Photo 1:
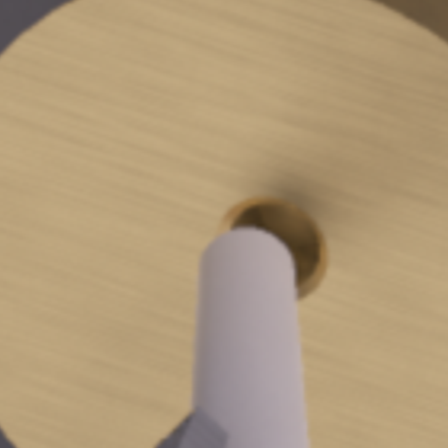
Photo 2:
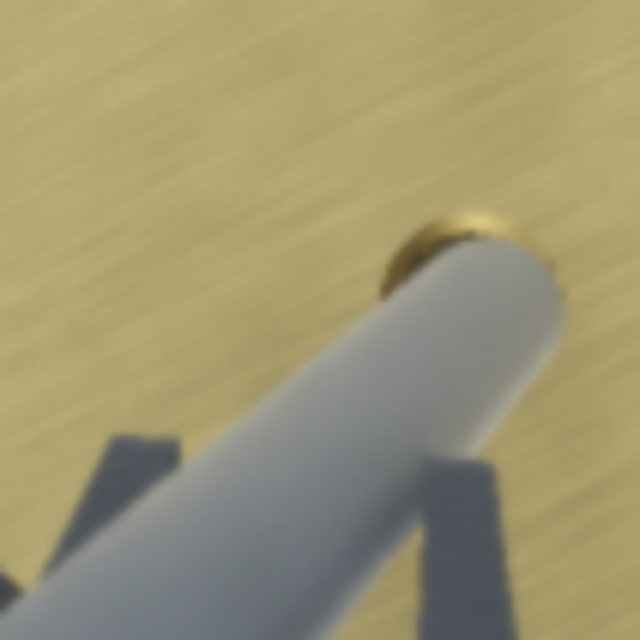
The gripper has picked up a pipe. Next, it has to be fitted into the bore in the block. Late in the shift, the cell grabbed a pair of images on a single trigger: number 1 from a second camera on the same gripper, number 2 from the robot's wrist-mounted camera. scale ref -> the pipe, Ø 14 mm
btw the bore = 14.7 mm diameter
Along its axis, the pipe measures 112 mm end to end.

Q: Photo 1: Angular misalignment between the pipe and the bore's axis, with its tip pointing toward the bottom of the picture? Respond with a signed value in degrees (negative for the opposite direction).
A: 0
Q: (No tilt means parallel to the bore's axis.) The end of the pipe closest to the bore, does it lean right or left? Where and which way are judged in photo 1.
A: It leans left.
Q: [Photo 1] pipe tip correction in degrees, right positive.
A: 17
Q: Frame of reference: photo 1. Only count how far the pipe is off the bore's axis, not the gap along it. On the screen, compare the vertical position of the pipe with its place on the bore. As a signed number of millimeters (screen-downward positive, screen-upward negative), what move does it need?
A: +1.4 mm
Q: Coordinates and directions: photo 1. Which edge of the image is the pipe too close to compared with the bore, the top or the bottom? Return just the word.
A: top
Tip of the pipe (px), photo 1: [246, 272]
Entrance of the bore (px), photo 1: [271, 251]
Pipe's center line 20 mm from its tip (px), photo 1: [247, 338]
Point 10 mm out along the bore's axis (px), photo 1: [252, 279]
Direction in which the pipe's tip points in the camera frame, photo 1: [-0.11, -0.51, 0.85]
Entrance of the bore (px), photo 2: [471, 305]
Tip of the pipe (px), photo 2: [489, 312]
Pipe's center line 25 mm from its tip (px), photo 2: [428, 375]
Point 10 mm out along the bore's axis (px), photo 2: [473, 306]
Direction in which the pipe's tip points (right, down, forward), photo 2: [0.17, -0.20, 0.96]
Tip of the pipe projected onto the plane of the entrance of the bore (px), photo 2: [486, 311]
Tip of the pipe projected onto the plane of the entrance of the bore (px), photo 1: [266, 242]
